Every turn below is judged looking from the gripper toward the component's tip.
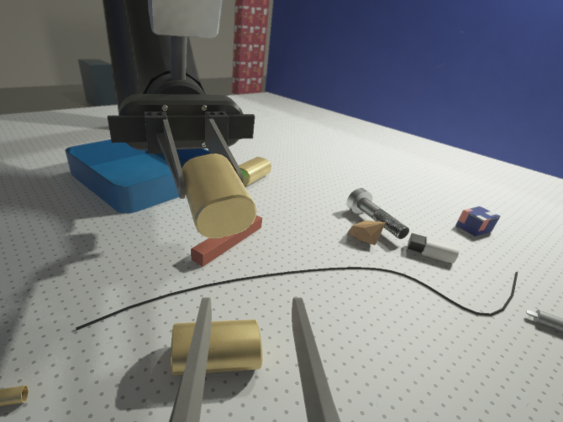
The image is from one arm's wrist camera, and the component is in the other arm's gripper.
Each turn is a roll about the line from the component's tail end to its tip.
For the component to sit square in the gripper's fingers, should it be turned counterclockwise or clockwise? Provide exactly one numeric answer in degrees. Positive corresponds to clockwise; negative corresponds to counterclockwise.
-10
